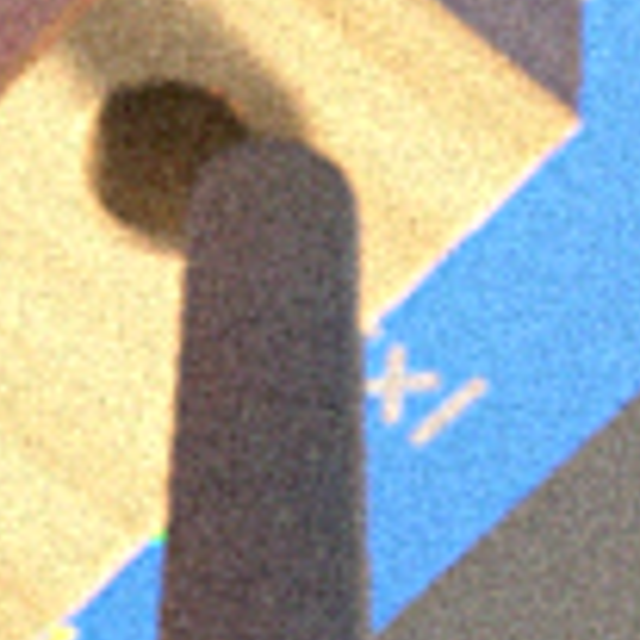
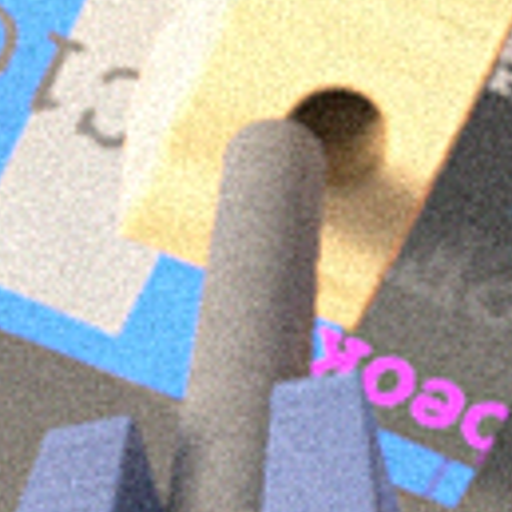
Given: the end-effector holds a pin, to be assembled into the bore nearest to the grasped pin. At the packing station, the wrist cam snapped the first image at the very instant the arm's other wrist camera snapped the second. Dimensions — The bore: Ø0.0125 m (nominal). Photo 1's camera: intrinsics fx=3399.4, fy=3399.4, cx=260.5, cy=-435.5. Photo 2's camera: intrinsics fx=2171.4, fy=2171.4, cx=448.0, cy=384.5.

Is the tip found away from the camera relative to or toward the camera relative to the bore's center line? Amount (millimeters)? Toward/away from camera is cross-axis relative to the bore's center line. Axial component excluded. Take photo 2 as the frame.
away, 0.4 mm
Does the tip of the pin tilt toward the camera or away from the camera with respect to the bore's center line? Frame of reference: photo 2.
toward
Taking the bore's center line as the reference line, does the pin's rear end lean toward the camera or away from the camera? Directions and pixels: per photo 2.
away
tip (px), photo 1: (273, 216)
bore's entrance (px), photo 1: (168, 167)
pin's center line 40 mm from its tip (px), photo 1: (265, 563)
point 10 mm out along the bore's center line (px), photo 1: (149, 244)
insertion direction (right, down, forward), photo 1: [0.10, -0.34, 0.94]
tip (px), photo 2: (274, 165)
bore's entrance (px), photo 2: (338, 141)
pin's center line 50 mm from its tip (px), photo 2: (251, 374)
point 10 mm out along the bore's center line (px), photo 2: (343, 170)
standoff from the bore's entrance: 4.5 mm
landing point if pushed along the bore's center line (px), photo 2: (273, 152)
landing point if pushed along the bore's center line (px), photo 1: (280, 182)
